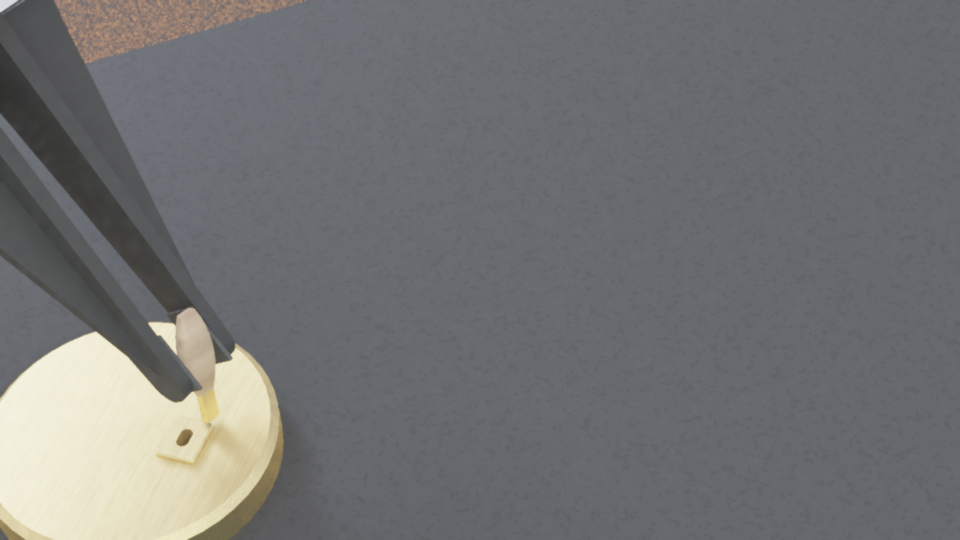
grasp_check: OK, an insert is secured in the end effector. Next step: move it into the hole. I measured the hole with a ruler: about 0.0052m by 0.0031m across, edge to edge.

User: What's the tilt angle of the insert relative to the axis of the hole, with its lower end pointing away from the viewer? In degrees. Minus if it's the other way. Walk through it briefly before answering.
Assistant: Lower end at (211, 417)
20 mm back along its center line: (194, 347)
If it were straight, that would be at (197, 361)
The difference has a component of 16.3 px away from the viewer
At about 3.24 px/mm, that's 16.3 / 3.24 = 5.0 mm
Its tail end leans asin(5.0 / 20) = 14° that way, so its lower end points toward the viewer
Answer: -14

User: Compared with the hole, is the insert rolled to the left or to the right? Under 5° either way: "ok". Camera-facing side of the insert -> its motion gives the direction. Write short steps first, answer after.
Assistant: Across its lower end, its midline runs from (204, 422) to (218, 411)
Matched to the hole, that would run from (206, 423) to (215, 411)
So it's rolled about 18° to the left
Answer: left

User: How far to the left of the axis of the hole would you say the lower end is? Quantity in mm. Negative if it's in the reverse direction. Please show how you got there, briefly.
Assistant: Lower end at (211, 417), hole at (184, 437)
Gap along the axis ≈ 0.6 mm
Pushed straight in, it lands at (211, 418)
Its miss has a component of 30.8 px to the right
Scale that way ≈ 4.36 px/mm
Offset = 30.8 / 4.36 = 7.1 mm
Answer: -7.1

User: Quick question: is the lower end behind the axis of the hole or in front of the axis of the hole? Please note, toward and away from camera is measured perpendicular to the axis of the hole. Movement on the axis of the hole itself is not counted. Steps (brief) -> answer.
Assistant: Lower end at (211, 417), hole at (184, 437)
Gap along the axis ≈ 0.6 mm
Pushed straight in, it lands at (211, 418)
Its miss has a component of 11.5 px away from the viewer
Scale that way ≈ 3.28 px/mm
Offset = 11.5 / 3.28 = 3.5 mm
Answer: behind
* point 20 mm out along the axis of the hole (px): (169, 382)
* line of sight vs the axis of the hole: 40°
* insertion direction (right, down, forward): [0.02, 0.70, 0.72]
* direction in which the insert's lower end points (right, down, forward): [0.10, 0.85, 0.52]
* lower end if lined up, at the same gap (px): (184, 436)
